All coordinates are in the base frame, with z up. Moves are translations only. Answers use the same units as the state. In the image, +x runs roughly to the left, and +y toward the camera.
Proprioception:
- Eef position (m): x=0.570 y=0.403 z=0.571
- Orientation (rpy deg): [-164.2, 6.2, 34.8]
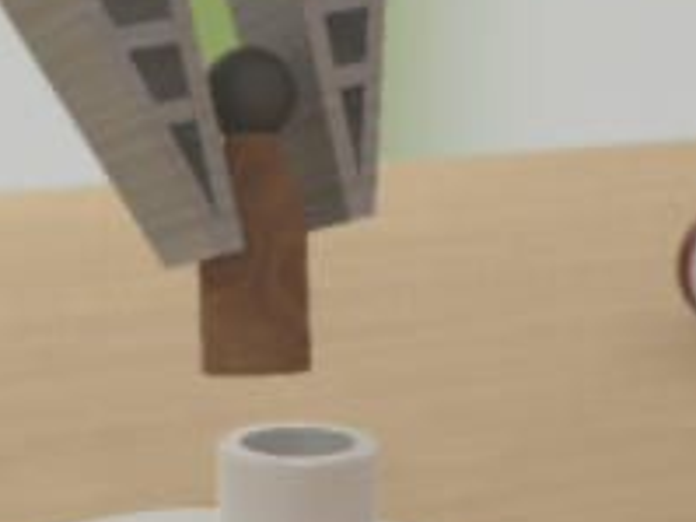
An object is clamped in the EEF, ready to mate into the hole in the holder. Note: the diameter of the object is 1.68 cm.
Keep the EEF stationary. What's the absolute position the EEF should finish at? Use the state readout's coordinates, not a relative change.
x=0.570 y=0.403 z=0.571
